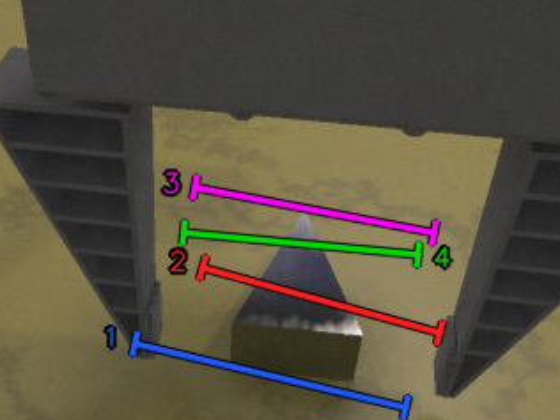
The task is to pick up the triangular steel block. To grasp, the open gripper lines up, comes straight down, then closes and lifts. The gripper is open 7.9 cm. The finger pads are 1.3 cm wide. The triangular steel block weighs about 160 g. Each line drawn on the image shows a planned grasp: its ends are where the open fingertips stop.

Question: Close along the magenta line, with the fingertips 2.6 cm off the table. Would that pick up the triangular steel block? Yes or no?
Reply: No
